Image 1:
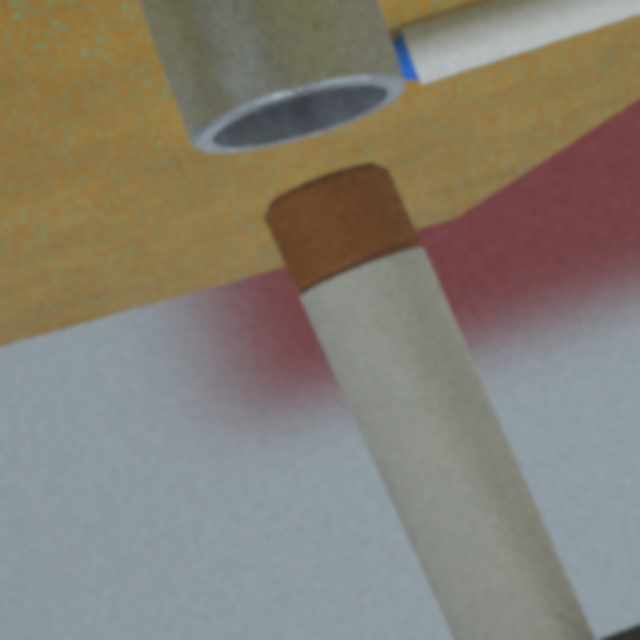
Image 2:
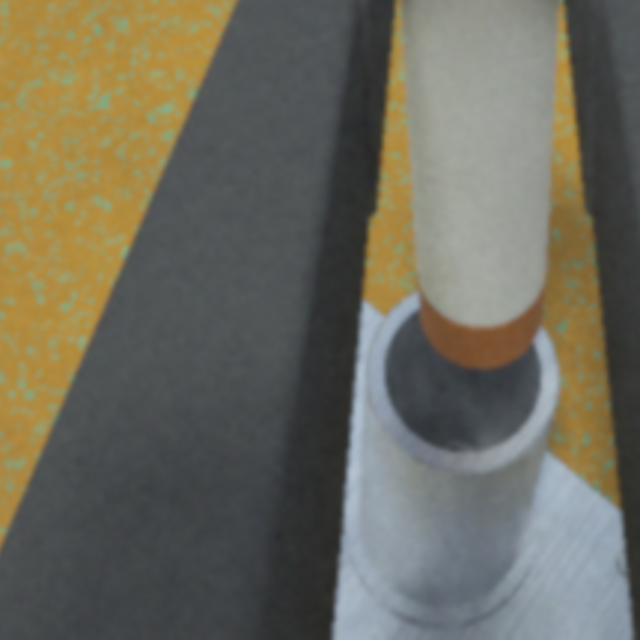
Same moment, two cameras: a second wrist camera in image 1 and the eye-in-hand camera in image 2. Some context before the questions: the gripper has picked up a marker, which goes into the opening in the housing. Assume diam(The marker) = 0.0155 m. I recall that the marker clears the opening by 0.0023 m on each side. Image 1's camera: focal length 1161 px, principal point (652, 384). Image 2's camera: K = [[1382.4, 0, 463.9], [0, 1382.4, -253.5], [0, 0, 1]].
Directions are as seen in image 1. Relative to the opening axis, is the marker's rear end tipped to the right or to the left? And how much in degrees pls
Right, 4°
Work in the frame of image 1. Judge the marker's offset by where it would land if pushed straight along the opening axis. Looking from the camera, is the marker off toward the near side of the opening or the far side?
Far side
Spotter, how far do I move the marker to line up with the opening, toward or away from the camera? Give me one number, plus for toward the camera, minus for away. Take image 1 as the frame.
+4.4 mm
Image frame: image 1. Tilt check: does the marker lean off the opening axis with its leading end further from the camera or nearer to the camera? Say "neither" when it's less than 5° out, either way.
neither
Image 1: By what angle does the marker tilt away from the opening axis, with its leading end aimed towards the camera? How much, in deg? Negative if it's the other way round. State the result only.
-1
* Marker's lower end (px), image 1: (323, 186)
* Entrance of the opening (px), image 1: (302, 117)
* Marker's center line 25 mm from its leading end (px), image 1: (410, 381)
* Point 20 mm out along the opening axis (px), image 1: (361, 285)
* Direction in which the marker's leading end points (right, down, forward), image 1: [-0.39, -0.92, -0.08]
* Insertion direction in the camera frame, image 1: [-0.32, -0.94, -0.09]
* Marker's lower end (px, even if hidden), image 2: (481, 311)
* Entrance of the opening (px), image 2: (463, 370)
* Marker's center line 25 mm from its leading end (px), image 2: (480, 199)
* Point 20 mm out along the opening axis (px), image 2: (475, 289)
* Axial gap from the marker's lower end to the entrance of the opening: 7.4 mm
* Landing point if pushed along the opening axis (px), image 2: (476, 340)
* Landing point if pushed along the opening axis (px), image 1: (302, 125)
